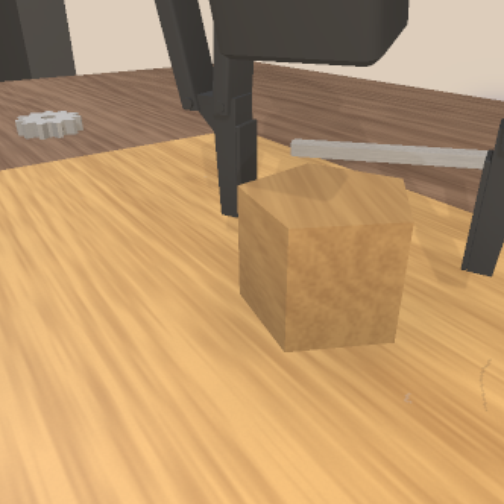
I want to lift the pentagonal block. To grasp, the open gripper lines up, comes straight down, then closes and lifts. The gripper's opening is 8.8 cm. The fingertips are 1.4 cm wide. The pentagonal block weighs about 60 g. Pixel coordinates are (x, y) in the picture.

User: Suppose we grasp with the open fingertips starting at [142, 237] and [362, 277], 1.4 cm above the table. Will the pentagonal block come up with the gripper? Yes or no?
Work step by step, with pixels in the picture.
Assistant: Way in: a finger hits the pentagonal block at [374, 191].
Answer: No
